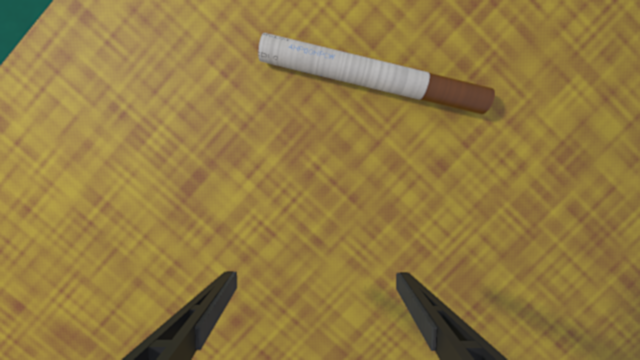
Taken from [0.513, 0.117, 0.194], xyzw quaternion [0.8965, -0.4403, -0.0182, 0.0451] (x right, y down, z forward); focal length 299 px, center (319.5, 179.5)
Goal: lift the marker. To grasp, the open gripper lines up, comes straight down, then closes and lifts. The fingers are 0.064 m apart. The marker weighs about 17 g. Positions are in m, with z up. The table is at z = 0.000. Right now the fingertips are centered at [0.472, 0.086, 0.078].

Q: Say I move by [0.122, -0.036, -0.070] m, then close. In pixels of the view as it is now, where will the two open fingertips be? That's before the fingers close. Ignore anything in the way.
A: [431, 113] and [535, 114]

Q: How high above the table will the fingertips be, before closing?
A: 0.008 m

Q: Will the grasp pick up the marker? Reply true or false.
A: false

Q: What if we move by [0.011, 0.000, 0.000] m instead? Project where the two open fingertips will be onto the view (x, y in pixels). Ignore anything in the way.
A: [253, 258] and [412, 259]

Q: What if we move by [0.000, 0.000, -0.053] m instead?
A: [261, 240] and [372, 241]
